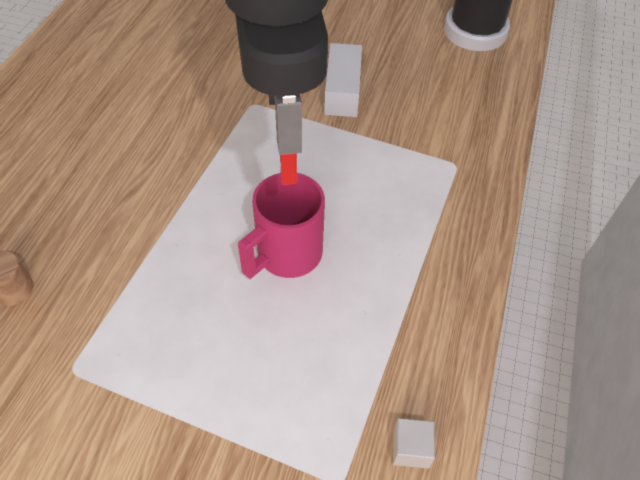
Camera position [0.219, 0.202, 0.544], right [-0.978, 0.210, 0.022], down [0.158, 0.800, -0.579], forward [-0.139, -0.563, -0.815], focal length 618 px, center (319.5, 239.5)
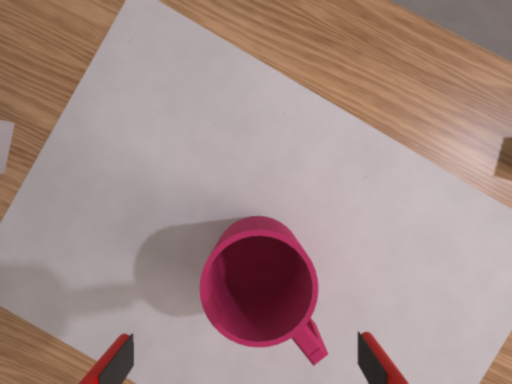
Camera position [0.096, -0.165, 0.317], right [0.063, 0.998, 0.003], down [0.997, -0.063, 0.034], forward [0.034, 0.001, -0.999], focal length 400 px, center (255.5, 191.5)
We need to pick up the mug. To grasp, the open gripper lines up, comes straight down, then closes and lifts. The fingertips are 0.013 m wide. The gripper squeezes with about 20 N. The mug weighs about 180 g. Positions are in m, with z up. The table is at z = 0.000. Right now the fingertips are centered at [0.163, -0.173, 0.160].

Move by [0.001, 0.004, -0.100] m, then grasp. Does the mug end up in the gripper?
Yes.

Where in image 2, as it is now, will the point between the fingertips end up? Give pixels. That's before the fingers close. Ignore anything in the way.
[255, 284]

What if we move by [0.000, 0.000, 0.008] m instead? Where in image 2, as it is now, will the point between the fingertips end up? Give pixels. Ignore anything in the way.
[245, 357]

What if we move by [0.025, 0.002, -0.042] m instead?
[255, 361]

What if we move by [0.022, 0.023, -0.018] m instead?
[300, 377]

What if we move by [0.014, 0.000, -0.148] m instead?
[251, 284]

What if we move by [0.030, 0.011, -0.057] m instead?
[271, 356]

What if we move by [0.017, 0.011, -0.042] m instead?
[271, 345]

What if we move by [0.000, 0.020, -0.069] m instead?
[283, 294]
